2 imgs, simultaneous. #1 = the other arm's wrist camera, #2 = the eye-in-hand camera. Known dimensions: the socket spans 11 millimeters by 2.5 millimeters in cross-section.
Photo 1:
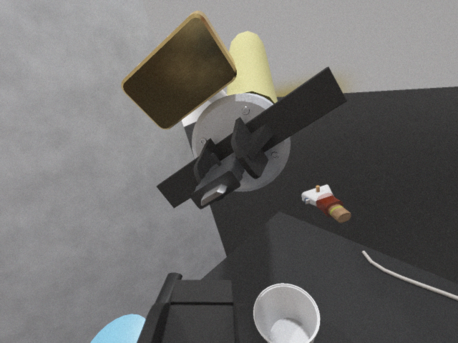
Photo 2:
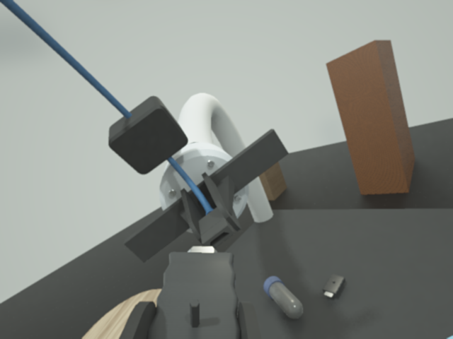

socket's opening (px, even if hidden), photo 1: x=204, y=287
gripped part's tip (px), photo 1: x=210, y=197
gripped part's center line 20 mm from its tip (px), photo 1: x=221, y=177
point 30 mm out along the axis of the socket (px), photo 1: x=209, y=224
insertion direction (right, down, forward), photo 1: [0.01, 0.38, -0.92]
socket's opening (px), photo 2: x=218, y=238
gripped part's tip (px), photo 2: x=202, y=248
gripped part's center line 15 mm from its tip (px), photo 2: x=199, y=286
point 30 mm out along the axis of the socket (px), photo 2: x=232, y=286
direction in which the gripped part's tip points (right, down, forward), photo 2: [-0.01, -0.38, 0.93]
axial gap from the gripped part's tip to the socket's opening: 24.2 mm
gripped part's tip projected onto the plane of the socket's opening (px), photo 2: x=197, y=217
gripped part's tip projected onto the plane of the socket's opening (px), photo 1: x=206, y=243
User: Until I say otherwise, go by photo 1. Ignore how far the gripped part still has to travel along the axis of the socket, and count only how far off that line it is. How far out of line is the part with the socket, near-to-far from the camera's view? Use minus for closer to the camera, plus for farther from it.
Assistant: -14.6 mm
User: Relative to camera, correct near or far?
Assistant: Far
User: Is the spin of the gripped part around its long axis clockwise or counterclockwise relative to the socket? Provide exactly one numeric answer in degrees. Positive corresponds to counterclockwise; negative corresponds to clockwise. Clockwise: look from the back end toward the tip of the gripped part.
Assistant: -37
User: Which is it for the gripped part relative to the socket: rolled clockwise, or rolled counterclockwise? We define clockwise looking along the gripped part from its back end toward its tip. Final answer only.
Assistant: clockwise
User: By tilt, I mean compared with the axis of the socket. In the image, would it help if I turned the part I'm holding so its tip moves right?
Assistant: Yes
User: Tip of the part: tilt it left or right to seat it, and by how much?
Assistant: Right by 11°
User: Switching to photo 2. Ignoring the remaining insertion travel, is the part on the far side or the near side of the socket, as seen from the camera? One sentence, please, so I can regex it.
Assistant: It is on the near side.
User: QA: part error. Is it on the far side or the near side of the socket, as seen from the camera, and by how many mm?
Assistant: Near side, 12.9 mm
